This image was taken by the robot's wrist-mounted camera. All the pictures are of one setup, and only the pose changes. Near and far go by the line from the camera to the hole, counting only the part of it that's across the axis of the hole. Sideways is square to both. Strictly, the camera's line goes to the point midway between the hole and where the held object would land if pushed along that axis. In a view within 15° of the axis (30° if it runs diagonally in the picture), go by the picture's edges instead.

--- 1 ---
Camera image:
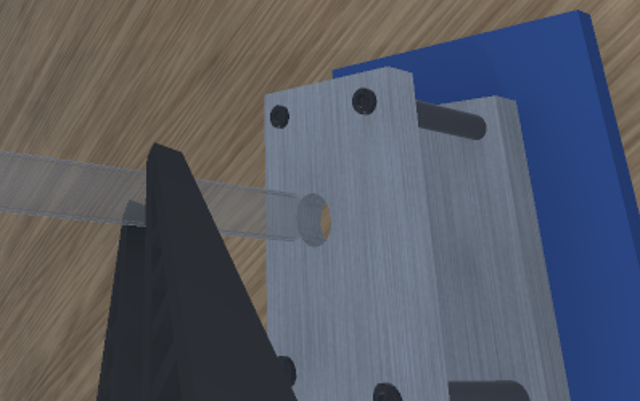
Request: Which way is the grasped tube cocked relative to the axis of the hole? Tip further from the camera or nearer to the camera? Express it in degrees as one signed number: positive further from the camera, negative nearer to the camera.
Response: 0.0
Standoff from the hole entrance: 0.57 cm

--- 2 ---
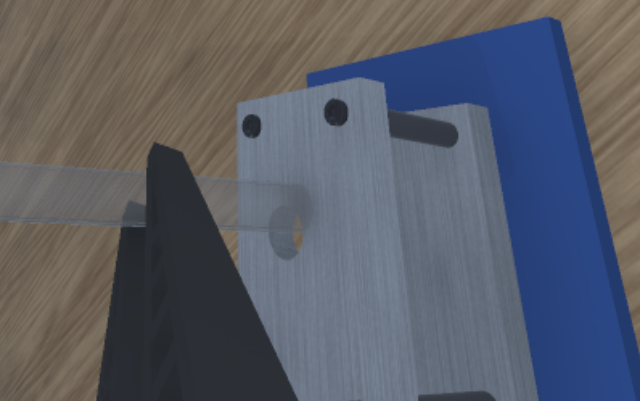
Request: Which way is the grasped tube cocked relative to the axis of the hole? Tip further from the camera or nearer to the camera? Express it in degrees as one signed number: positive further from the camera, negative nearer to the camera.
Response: -6.8
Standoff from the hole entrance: 0.09 cm

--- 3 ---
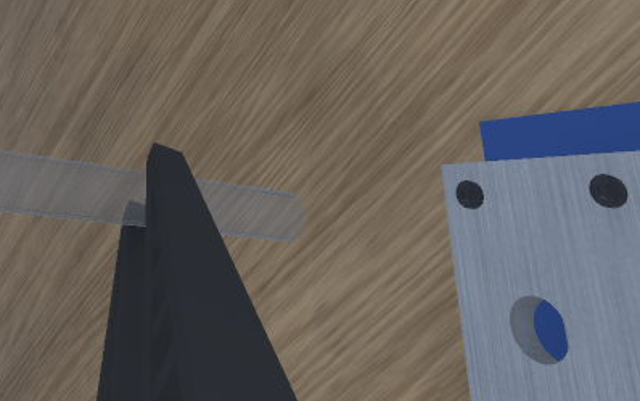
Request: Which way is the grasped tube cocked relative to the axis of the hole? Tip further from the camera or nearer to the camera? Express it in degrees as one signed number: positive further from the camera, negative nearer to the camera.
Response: -0.1
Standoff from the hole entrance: 2.60 cm

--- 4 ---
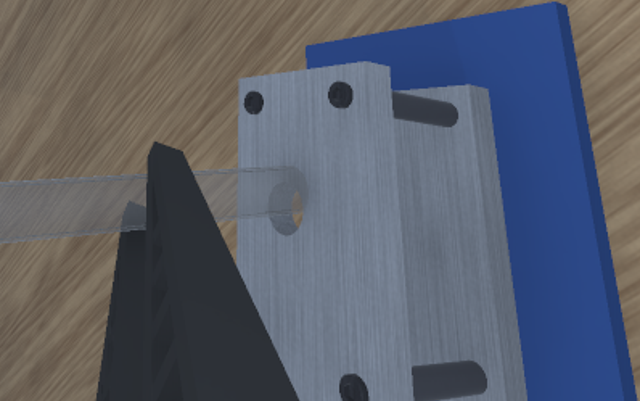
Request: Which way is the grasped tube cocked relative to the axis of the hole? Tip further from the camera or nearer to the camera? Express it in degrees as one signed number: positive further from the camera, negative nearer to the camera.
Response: -4.7
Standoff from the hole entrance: 0.07 cm

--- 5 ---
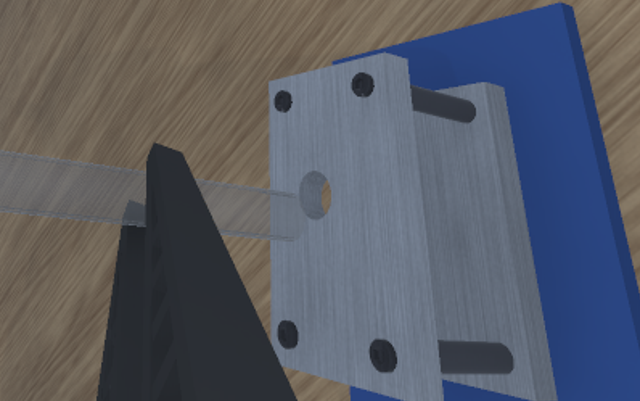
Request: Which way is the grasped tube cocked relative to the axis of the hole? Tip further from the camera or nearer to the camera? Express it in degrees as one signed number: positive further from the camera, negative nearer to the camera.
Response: -0.3
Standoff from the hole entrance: 1.17 cm

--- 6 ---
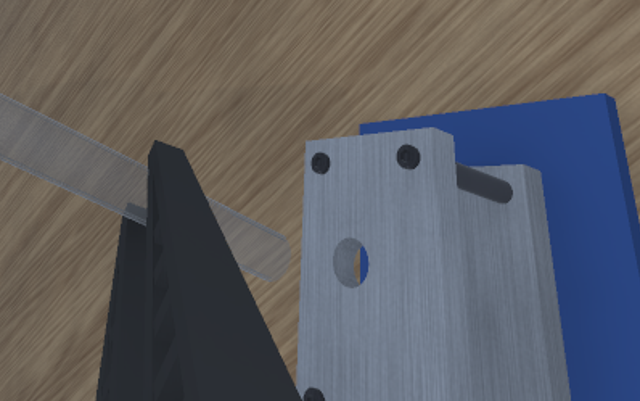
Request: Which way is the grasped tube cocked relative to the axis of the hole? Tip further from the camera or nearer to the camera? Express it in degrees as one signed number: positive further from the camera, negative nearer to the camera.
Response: 2.8
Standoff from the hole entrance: 2.36 cm

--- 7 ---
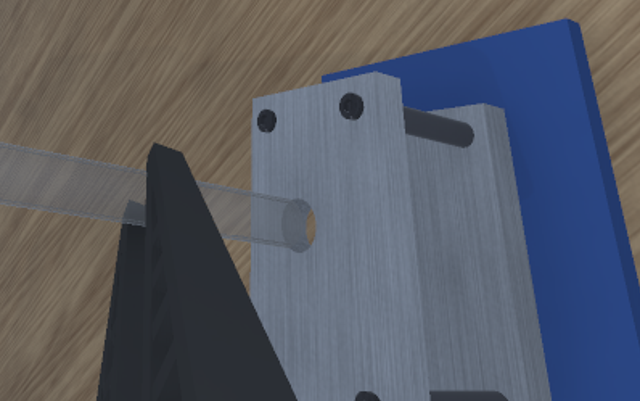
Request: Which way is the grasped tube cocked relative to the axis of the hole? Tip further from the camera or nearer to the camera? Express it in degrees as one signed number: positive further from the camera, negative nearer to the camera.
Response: 0.8
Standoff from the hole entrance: 0.28 cm

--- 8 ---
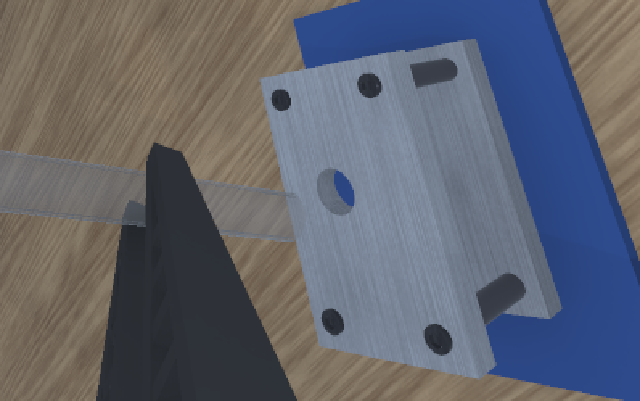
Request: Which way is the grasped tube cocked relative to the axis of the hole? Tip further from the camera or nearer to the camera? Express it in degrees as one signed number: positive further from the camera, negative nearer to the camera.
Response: -2.3
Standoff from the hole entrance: 1.96 cm
